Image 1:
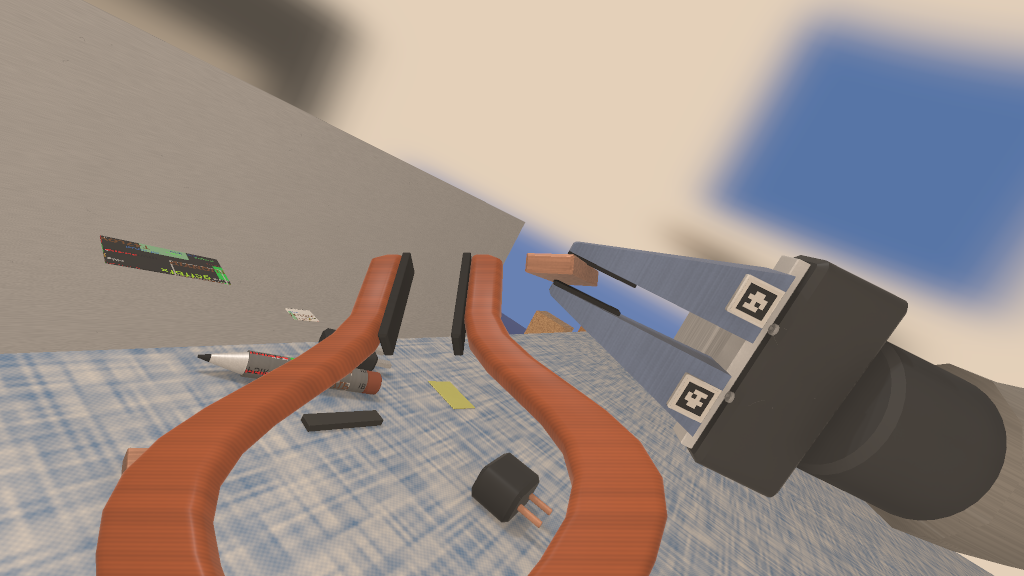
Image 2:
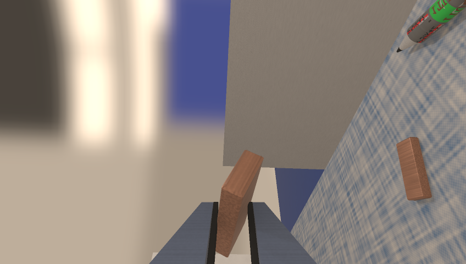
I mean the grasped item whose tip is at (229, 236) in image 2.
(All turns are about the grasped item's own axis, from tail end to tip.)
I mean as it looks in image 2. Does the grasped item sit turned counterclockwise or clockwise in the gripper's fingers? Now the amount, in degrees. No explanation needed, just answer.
26° clockwise
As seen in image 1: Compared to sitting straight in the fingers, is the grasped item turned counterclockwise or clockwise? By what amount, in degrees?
26° counterclockwise
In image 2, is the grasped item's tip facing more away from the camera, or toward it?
away
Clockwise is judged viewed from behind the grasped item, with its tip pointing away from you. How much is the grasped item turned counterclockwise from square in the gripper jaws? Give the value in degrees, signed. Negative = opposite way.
-26
